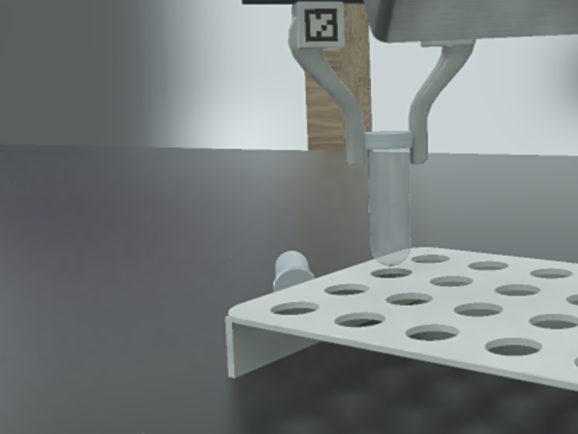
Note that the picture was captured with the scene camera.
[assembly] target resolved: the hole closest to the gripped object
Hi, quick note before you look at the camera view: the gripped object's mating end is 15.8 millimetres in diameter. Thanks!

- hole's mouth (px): [391, 273]
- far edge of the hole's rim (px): [391, 268]
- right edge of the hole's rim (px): [412, 272]
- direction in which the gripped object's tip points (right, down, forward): [0.02, 0.99, 0.11]
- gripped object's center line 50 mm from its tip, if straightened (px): [387, 139]
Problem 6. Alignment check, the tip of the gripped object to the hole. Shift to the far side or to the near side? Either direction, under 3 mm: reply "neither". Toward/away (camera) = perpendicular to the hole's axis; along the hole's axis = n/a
neither
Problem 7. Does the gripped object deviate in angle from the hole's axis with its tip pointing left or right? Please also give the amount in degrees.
left, 0.1°
